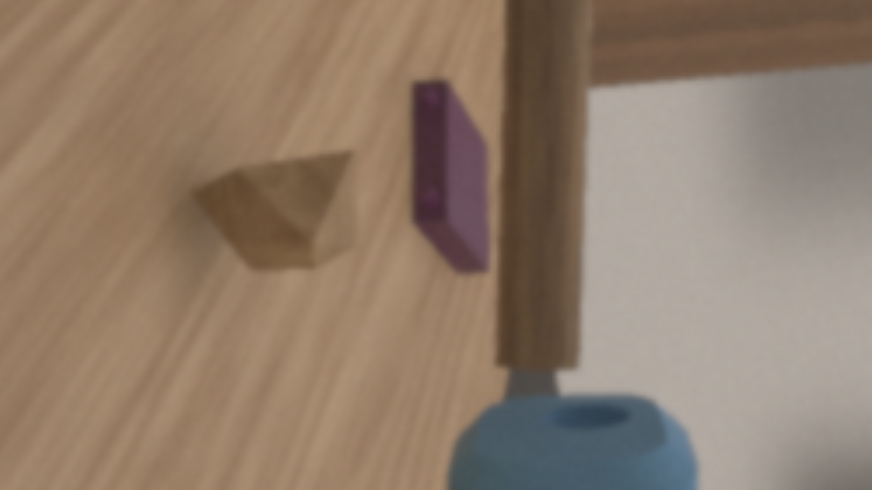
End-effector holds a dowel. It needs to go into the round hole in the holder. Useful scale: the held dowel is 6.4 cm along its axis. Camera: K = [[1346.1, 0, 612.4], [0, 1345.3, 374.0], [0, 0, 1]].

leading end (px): [537, 367]
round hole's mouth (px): [587, 416]
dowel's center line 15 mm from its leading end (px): [543, 166]
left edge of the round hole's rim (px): [544, 418]
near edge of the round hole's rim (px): [589, 428]
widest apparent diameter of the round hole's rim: 87 px
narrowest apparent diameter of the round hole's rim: 24 px
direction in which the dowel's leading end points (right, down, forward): [-0.03, 1.00, 0.07]
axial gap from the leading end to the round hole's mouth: 4.3 mm
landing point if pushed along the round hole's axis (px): [539, 423]
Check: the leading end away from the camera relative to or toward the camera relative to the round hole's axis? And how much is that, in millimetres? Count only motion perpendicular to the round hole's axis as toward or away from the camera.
1.3 mm toward
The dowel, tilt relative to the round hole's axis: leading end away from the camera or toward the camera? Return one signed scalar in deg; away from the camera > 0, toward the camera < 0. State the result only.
-10
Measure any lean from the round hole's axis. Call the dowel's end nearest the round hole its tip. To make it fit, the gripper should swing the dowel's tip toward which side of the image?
Right
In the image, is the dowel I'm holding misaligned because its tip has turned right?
No
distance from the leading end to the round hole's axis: 3.9 mm
